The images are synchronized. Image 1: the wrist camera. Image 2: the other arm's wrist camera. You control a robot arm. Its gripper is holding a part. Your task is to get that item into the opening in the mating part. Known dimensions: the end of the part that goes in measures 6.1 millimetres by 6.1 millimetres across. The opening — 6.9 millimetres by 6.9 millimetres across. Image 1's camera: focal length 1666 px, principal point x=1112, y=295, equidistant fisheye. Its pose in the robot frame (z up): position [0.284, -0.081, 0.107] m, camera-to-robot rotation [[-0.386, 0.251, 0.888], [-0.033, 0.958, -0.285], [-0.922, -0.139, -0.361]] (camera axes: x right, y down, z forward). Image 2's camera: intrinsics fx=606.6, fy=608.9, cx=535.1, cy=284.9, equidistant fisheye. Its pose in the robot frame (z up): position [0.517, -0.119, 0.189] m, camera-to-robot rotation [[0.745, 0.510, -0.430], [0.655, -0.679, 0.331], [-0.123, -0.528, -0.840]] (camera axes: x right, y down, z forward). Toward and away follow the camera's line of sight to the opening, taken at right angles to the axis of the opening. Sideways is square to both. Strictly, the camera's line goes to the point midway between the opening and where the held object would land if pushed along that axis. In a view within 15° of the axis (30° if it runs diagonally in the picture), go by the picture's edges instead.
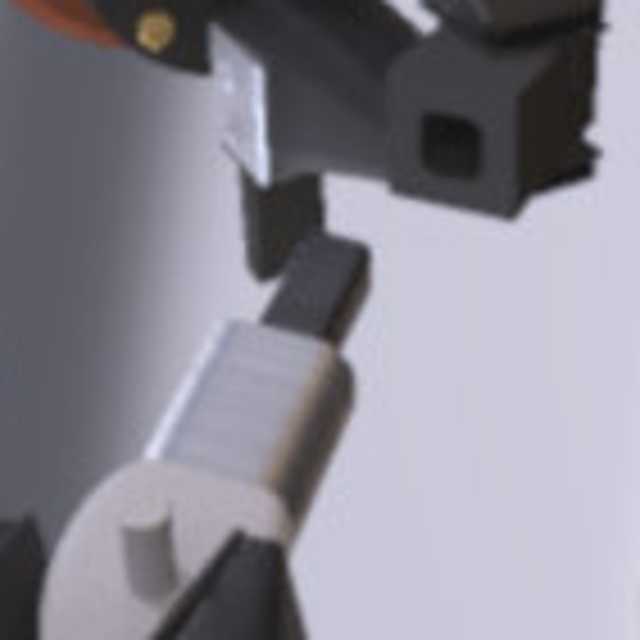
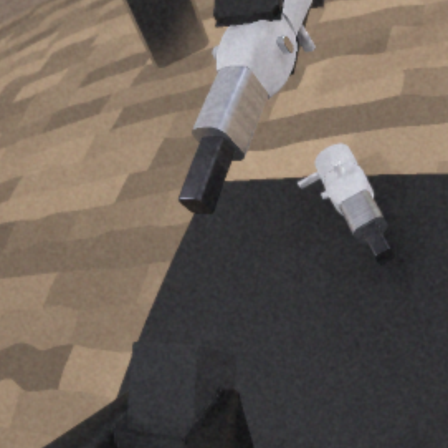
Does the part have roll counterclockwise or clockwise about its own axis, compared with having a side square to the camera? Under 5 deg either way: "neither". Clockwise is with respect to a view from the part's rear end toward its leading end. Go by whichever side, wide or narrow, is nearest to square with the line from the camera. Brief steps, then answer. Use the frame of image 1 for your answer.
Across its leading end, its midline runs from x=305, y=253 to x=373, y=271
Square to the camera, that would run from x=307, y=244 to x=370, y=279
So it's rolled about 19° counterclockwise
Answer: counterclockwise
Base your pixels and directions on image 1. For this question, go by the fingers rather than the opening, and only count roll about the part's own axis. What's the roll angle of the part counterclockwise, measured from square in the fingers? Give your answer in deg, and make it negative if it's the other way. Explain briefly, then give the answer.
Across its leading end, its midline runs from x=305, y=253 to x=373, y=271
Square in the fingers, that would run from x=307, y=262 to x=372, y=261
So it's rolled about 18° clockwise
Answer: -18
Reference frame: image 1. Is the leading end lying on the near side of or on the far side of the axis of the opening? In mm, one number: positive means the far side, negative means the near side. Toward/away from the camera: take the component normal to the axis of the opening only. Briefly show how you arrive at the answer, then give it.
Image 1: leading end at x=339, y=262, opening at x=450, y=147
Image 2: leading end at x=195, y=206, opening at x=185, y=349
Let g be the gap along the axis, d the offset away from image 1's camera, and s the offset downward in image 1
s ≈ -0.4 mm
In image 1 it looks 13.2 mm out along the axis: 0.61 g + 0.79 d = 13.2
In image 2 it looks 26.3 mm out along the axis: 1.0 g + 0.09 d - 0.03 s = 26.3
Solving: g = 26.6 mm, d = -3.9 mm
Answer: -3.9
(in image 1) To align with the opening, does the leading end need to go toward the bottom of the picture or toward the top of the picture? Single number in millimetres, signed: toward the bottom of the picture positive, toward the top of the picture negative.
0.4
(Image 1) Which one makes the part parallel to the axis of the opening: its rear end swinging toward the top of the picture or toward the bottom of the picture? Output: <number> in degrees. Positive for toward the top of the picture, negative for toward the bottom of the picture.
10
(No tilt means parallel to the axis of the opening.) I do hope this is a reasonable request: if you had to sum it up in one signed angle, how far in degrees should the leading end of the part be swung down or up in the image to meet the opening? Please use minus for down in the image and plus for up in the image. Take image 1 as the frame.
-10°
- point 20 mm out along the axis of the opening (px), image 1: x=356, y=250
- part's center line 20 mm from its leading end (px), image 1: x=254, y=429
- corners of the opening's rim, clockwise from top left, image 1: x=418, y=108, x=482, y=122, x=482, y=185, x=418, y=171
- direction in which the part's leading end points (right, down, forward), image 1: [-0.02, -0.62, 0.78]
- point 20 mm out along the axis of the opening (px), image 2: x=198, y=237
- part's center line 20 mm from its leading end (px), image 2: x=229, y=118
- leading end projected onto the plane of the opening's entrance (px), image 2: x=177, y=350
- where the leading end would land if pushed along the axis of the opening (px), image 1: x=469, y=121
